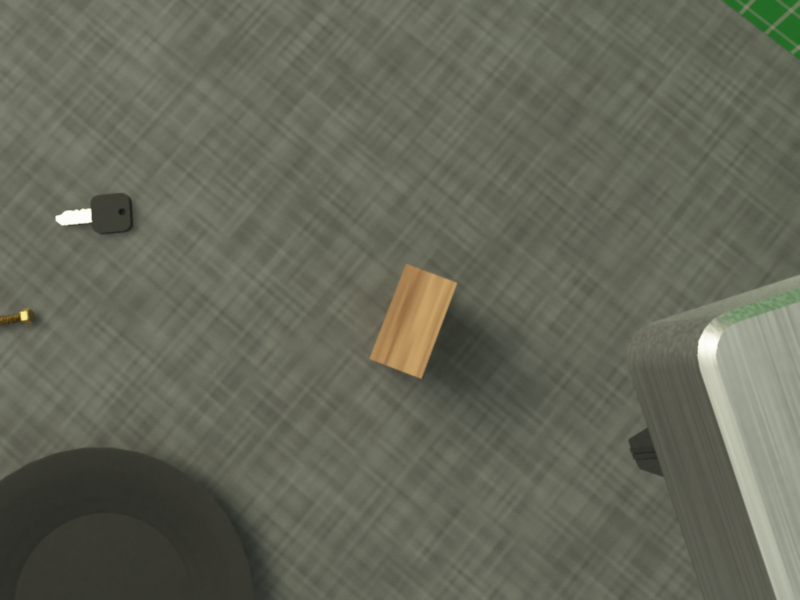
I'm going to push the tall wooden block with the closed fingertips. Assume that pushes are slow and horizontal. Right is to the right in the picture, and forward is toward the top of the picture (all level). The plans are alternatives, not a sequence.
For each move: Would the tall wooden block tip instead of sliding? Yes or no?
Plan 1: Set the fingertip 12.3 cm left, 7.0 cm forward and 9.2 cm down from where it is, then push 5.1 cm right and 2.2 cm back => Yes
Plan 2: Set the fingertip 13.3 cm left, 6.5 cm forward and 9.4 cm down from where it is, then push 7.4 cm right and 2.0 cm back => Yes
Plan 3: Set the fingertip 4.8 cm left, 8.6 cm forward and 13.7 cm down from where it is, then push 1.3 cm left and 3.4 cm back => No
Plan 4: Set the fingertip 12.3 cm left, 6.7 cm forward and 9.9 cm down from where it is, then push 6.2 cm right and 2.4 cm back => Yes
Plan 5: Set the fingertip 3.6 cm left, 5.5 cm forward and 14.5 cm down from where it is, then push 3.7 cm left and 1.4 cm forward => No
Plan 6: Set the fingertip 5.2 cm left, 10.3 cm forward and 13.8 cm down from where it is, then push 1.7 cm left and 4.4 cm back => No
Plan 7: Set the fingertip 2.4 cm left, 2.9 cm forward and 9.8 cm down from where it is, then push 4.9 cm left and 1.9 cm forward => Yes
